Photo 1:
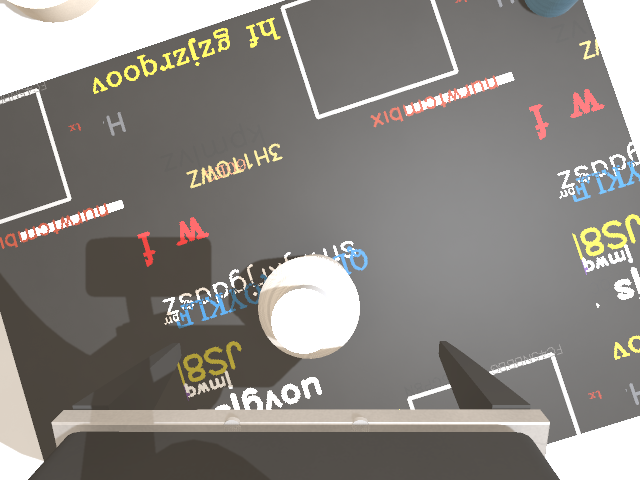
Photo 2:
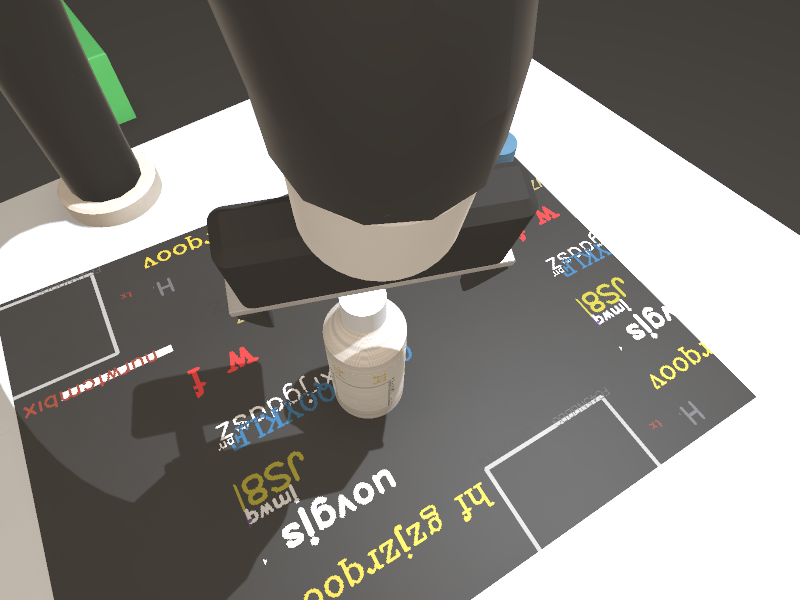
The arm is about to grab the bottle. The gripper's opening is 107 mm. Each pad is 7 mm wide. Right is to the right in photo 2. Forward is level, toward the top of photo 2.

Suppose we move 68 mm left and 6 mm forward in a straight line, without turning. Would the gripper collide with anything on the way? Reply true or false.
false
